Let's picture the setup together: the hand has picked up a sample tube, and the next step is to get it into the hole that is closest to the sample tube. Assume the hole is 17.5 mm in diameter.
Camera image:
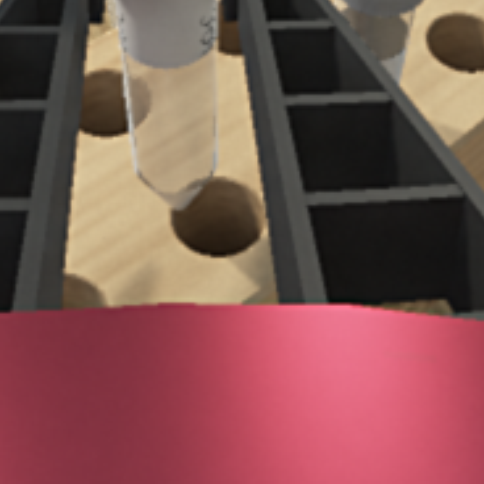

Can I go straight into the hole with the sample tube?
Not yet. Shift the sample tube 7 mm right. Then guide it straight in.

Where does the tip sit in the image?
(178, 201)

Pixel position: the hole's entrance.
(217, 216)

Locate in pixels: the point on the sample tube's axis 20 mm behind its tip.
(173, 133)

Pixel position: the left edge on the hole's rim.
(170, 215)

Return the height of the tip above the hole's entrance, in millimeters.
6

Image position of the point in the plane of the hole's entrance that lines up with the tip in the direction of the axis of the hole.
(178, 219)

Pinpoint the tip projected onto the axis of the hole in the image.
(218, 198)
